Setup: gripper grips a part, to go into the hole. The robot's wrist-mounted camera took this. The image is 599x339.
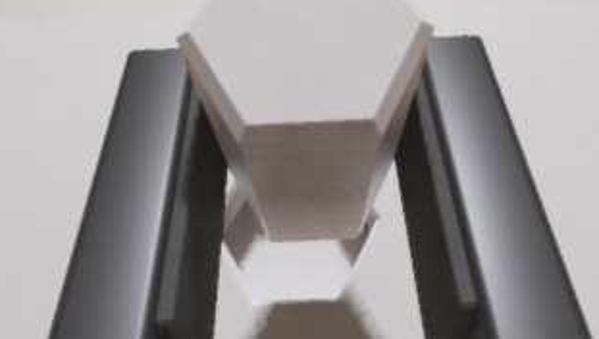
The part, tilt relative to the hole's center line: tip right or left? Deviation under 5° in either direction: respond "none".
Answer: none

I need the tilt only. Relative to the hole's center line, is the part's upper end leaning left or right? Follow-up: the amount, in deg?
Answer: 0.9° right

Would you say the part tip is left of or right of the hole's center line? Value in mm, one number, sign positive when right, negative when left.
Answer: 3.2

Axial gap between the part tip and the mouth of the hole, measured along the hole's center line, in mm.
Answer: Can't tell exactly from nearly end-on: roughly 13 to 25 mm. A side view would settle it.

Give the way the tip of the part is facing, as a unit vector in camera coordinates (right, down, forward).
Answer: [-0.01, 0.51, 0.86]

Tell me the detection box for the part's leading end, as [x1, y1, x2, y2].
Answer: [245, 110, 378, 234]

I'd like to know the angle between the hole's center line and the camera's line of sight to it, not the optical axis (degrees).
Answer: 12.9

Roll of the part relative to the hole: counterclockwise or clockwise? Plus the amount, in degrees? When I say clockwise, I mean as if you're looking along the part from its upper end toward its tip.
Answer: 1.4° counterclockwise

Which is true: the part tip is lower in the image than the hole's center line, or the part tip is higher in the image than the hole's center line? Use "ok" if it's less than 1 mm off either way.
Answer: higher

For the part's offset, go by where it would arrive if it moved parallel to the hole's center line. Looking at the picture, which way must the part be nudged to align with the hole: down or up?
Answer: Down

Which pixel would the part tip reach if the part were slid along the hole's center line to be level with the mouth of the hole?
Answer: [314, 201]

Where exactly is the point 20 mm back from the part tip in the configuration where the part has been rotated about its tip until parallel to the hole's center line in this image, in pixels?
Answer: [307, 118]

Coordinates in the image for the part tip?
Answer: [311, 169]
